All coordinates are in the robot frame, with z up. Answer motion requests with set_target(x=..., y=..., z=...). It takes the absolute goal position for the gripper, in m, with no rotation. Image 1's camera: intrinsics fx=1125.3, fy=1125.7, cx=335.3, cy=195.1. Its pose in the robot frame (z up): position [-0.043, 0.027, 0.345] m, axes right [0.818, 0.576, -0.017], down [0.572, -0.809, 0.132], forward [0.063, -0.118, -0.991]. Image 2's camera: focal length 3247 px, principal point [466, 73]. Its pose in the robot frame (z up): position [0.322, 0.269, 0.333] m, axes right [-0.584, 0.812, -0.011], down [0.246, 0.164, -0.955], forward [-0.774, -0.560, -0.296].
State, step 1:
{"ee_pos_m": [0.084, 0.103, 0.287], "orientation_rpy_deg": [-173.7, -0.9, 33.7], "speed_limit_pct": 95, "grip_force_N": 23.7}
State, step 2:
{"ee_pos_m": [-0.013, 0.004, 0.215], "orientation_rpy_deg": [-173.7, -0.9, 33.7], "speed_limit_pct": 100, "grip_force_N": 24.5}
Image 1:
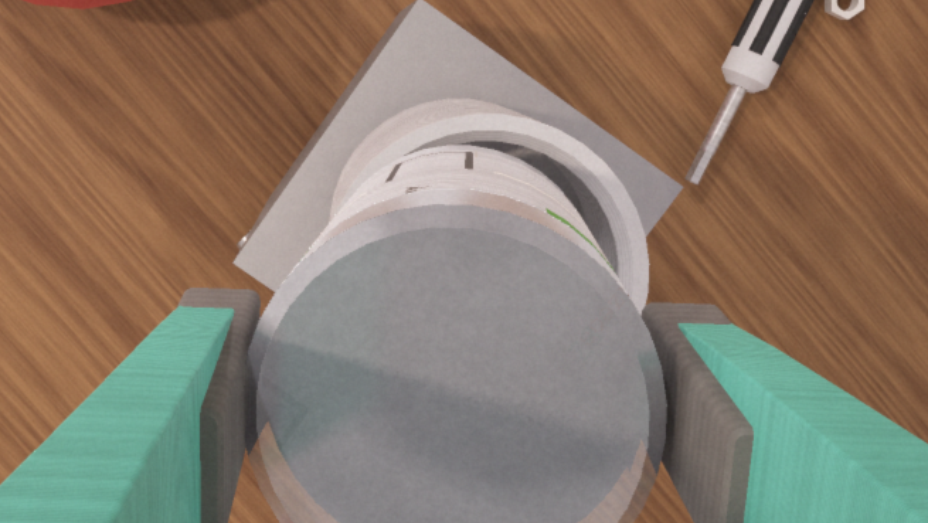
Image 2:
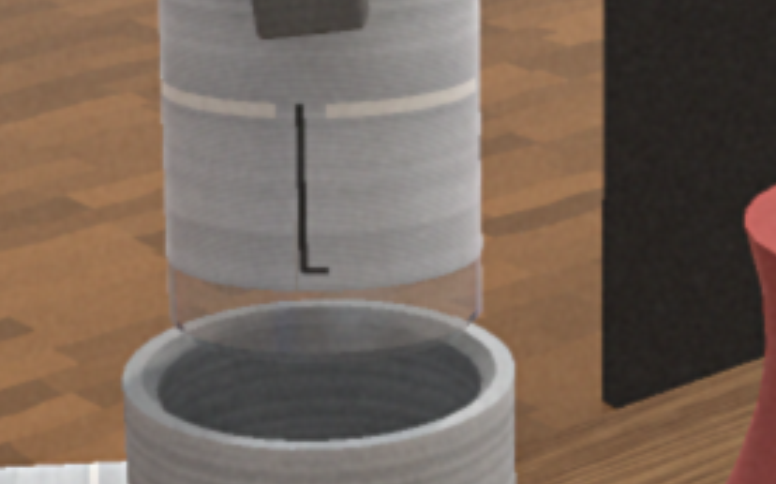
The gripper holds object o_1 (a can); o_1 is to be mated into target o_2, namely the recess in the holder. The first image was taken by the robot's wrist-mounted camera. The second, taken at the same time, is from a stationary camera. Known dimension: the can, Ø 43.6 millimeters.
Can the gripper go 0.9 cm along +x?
set_target(x=-0.004, y=0.004, z=0.215)
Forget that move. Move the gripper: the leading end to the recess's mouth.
set_target(x=-0.008, y=0.006, z=0.210)
